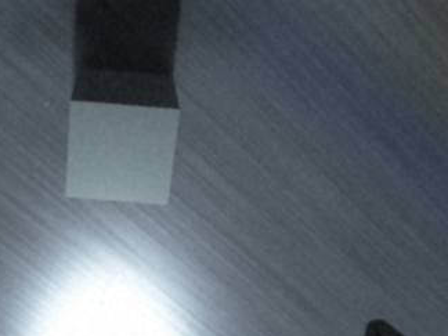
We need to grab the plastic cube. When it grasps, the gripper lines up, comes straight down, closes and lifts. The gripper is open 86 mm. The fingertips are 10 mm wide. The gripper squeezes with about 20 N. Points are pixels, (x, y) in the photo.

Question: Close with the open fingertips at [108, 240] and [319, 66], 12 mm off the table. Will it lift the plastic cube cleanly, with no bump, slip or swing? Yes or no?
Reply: No
